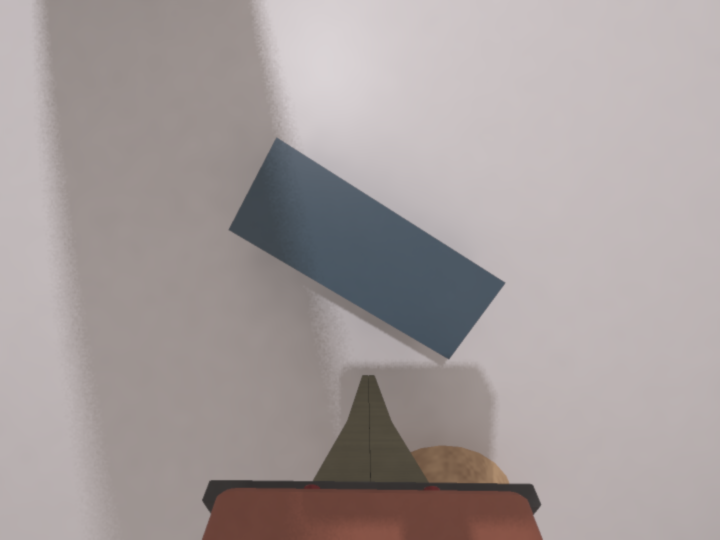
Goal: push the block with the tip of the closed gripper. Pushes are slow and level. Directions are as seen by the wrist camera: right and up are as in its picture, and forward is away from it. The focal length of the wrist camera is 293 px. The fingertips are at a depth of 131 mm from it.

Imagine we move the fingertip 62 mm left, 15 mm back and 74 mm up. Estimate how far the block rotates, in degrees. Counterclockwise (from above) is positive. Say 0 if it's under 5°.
0

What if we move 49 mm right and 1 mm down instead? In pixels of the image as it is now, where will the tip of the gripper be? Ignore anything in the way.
[477, 380]

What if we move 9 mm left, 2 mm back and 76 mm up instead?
[348, 206]

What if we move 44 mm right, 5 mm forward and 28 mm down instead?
[462, 434]
